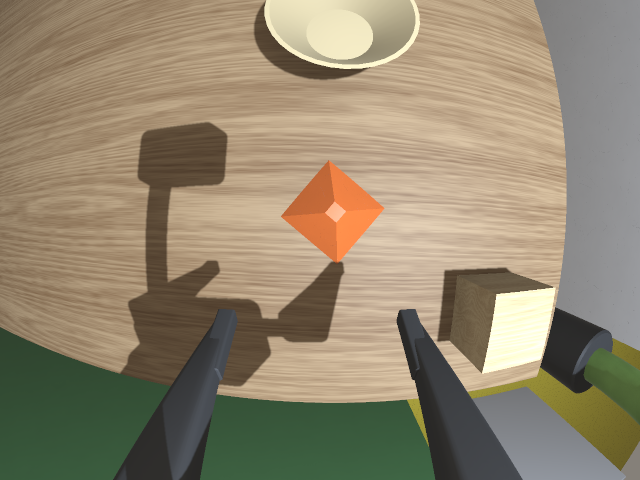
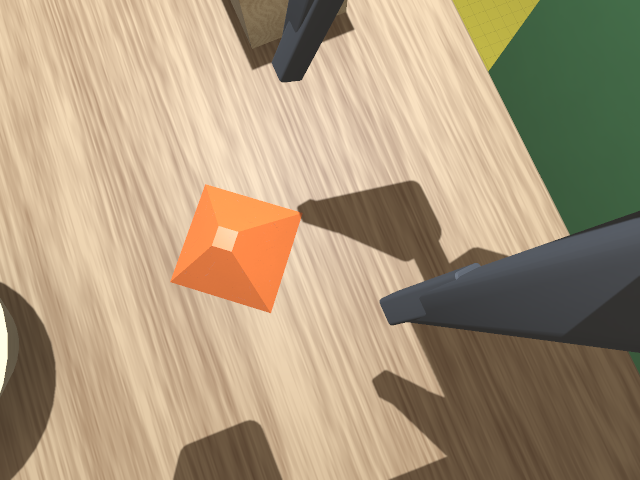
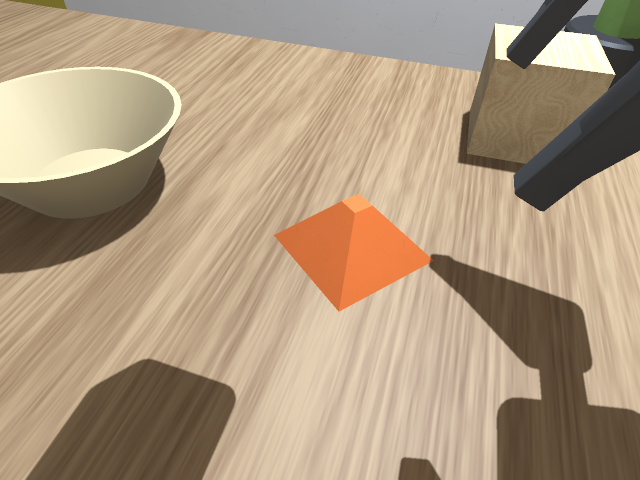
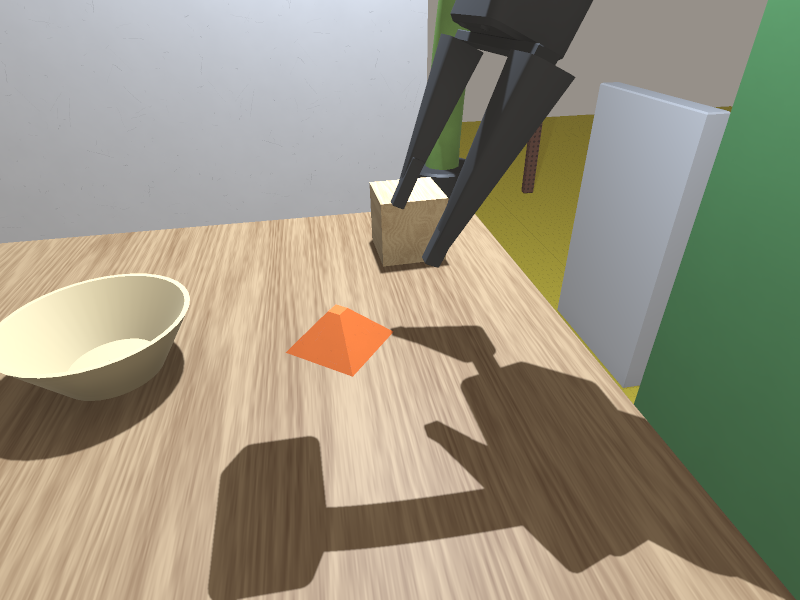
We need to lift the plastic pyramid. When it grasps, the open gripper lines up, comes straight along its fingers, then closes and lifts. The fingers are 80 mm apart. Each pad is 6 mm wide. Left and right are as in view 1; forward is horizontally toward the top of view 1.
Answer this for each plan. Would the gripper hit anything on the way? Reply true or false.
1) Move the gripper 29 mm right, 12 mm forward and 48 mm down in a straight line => false
